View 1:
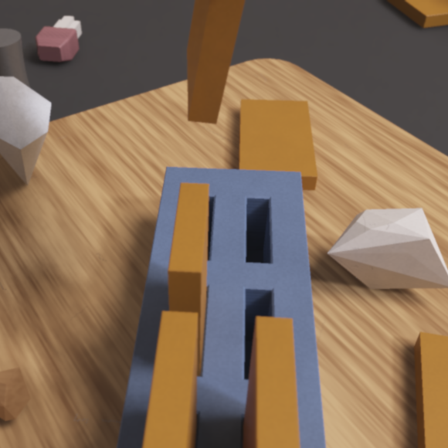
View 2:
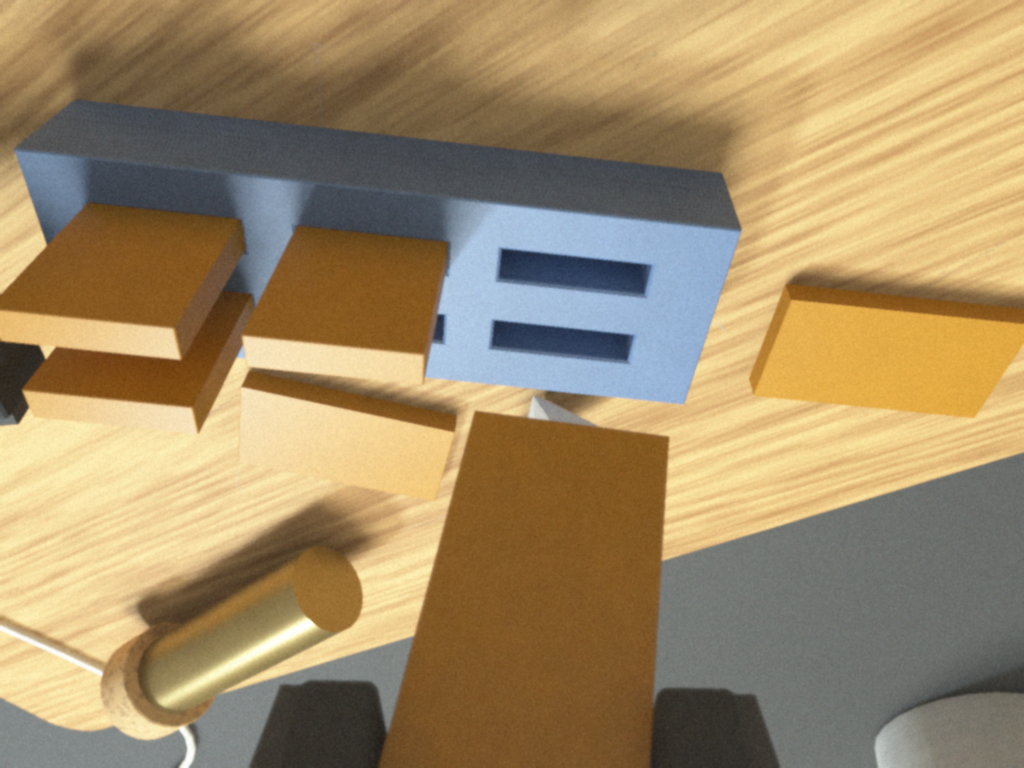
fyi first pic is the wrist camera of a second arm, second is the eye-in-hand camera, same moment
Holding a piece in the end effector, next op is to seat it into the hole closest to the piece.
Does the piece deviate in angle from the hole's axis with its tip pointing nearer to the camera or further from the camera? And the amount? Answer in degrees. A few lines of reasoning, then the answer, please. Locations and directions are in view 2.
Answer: Tip at [569, 435]
30 mm back along its center line: [539, 623]
If it were straight, that would be at [572, 608]
The difference has a component of 19.1 px further from the camera
At about 4.54 px/mm, that's 19.1 / 4.54 = 4.2 mm
Its tail end leans asin(4.2 / 30) = 8° that way, so its tip points nearer to the camera
=> 8 deg nearer

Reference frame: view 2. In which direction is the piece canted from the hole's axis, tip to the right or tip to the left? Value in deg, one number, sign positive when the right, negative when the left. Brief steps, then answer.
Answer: Tip at [569, 435]
30 mm back along its center line: [539, 623]
If it were straight, that would be at [572, 608]
The difference has a component of 34.2 px to the left
At about 8.06 px/mm, that's 34.2 / 8.06 = 4.2 mm
Its tail end leans asin(4.2 / 30) = 8° that way, so its tip points to the right
=> 8

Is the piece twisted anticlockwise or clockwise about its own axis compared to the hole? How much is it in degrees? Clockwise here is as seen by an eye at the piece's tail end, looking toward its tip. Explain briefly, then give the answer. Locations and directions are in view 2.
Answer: Across its tip, its midline runs from [475, 422] to [666, 448]
Matched to the hole, that would run from [475, 417] to [664, 453]
So it's rolled about 5° anticlockwise
=> 5 deg anticlockwise
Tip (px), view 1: [200, 85]
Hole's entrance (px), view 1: [200, 224]
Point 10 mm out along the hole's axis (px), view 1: [200, 197]
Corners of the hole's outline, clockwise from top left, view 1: [191, 194], [214, 195], [209, 259], [184, 258]
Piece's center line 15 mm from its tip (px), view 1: [211, 28]
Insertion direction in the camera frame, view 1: [0.01, 0.71, 0.70]
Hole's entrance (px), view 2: [574, 273]
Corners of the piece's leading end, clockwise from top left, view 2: [474, 409], [669, 435], [663, 461], [476, 435]
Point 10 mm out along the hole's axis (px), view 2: [575, 302]
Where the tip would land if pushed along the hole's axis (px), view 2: [567, 271]
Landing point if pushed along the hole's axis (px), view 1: [199, 227]
